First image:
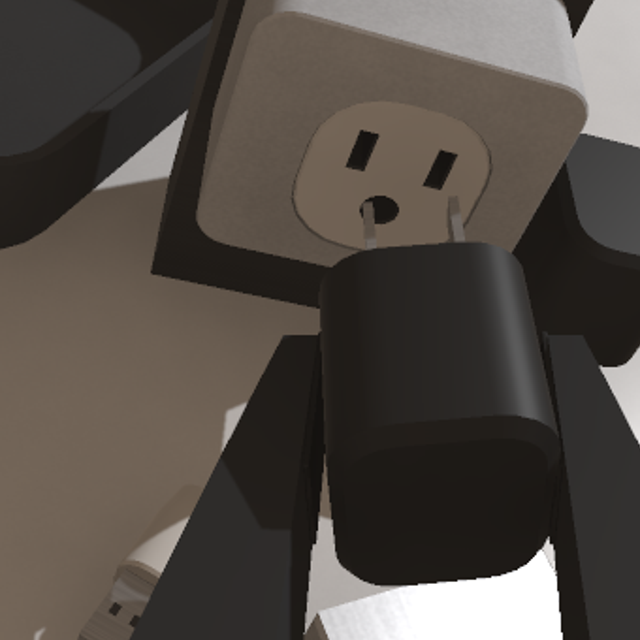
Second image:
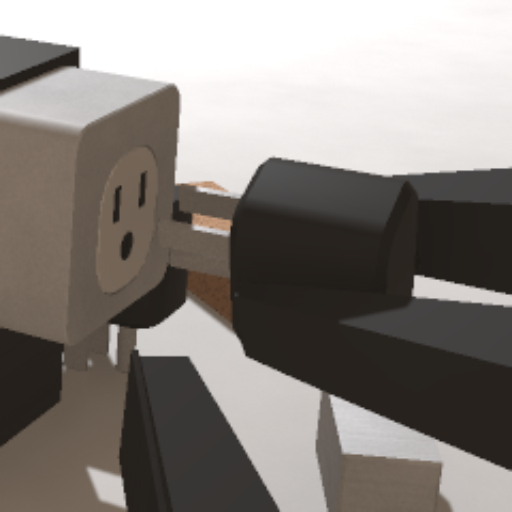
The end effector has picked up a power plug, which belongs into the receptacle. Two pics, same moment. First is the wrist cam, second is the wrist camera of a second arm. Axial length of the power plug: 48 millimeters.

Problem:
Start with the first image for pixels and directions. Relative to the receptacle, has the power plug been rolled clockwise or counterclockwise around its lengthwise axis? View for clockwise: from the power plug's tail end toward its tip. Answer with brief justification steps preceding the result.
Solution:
Across its tip, its midline runs from (364, 239) to (456, 232)
Matched to the receptacle, that would run from (366, 228) to (453, 243)
So it's rolled about 20° counterclockwise
=> counterclockwise
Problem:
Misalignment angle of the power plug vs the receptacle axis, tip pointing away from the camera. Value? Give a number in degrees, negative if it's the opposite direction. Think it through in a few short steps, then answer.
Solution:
If it were straight, the power plug would be seen about 45° from end-on
It's seen about 46° from end-on
Its tail end leans 46 - 45 = 1° away from the camera, so its tip points towards the camera
=> -1
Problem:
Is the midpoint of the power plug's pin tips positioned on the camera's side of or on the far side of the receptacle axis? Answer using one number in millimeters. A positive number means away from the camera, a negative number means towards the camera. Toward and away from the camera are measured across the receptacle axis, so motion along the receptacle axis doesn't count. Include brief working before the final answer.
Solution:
The first image: tip at (410, 236), receptacle at (391, 184)
The second image: tip at (169, 233), receptacle at (128, 219)
Let g be the gap along the axis, d the offset away from the first image's camera, and s the offset to the right in the first image
s ≈ 2.8 mm
In the first image it looks 8.0 mm out along the axis: 0.67 g + 0.74 d - 0.01 s = 8.0
In the second image it looks 9.1 mm out along the axis: 0.92 g + 0.25 d + 0.29 s = 9.1
Solving: g = 8.0 mm, d = 3.6 mm
=> 3.6
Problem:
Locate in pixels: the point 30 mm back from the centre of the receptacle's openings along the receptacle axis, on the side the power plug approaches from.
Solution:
(394, 330)
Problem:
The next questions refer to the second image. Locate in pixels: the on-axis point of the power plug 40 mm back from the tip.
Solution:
(358, 270)
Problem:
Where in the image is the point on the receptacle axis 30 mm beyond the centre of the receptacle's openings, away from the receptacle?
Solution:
(262, 249)
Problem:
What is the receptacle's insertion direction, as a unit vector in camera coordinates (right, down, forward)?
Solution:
[-0.84, -0.18, 0.52]
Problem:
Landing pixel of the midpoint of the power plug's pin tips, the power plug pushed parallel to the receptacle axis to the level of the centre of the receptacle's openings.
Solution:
(135, 225)
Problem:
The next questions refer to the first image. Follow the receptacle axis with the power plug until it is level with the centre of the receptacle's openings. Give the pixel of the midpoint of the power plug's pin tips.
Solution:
(409, 200)
